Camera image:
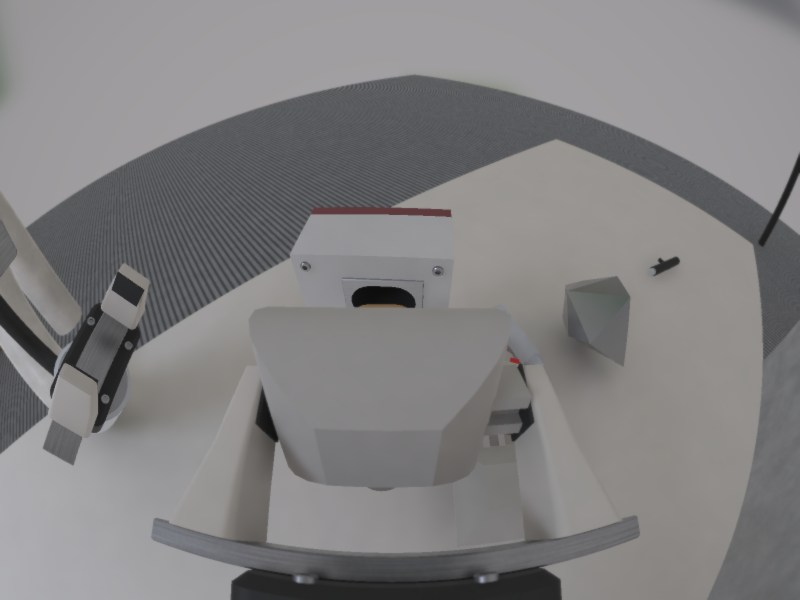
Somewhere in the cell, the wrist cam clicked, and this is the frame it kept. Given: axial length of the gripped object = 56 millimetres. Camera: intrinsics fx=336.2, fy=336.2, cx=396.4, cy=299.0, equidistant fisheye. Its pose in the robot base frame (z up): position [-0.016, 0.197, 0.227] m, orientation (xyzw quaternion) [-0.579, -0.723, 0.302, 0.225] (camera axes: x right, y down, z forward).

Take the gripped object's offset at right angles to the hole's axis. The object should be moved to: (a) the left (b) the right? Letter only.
a
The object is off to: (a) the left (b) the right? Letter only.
b
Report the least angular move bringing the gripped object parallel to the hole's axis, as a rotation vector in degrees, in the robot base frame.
[-3, 19, -7]
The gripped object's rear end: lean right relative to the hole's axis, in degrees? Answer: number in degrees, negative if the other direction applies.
3
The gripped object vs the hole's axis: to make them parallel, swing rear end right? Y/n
no
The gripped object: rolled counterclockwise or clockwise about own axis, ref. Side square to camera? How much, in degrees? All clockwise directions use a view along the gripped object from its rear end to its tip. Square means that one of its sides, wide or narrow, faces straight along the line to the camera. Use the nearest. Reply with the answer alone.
counterclockwise, 2°
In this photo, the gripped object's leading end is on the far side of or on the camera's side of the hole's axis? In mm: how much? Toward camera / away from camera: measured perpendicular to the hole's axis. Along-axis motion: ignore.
camera's side, 10.2 mm
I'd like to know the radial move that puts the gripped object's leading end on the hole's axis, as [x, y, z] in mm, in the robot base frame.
[0.4, -2.6, -9.9]
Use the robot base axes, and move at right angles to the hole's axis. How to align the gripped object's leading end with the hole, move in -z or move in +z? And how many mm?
-z, 9.9 mm
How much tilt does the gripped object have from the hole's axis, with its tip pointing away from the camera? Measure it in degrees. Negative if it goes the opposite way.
20
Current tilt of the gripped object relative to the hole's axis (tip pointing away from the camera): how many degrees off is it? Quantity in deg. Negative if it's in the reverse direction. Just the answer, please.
20
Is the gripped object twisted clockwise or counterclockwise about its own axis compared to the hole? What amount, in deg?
clockwise, 2°
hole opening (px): (383, 302)
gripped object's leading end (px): (382, 326)
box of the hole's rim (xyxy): [351, 285, 415, 318]
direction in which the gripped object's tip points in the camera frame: [-0.02, -0.45, 0.89]
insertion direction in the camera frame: [0.09, -0.72, 0.69]
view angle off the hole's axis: 47°
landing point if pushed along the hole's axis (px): (388, 285)
